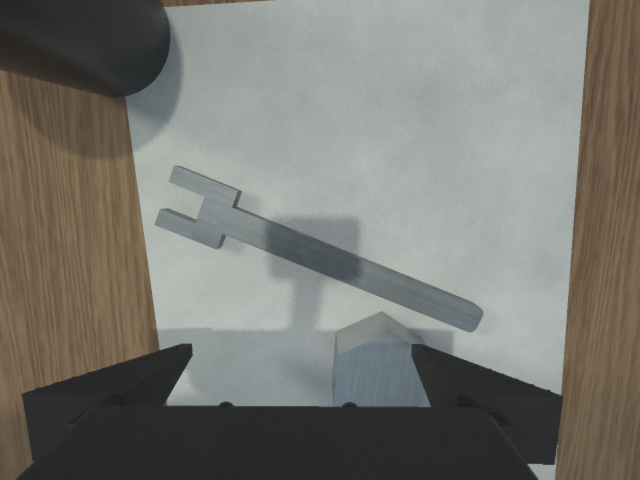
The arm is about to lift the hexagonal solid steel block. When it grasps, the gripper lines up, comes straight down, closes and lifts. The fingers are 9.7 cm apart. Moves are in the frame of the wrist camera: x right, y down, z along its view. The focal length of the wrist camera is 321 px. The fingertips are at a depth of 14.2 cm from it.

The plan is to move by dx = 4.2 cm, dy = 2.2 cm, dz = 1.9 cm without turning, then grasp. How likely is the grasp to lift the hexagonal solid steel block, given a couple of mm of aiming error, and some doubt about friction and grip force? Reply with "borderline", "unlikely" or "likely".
likely

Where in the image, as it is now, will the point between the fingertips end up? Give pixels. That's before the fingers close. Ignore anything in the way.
(387, 380)

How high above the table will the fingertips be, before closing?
1.5 cm

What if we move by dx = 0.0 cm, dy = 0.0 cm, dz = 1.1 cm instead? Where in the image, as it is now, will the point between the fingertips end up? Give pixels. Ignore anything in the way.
(301, 341)

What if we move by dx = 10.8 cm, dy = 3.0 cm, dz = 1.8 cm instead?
(520, 396)
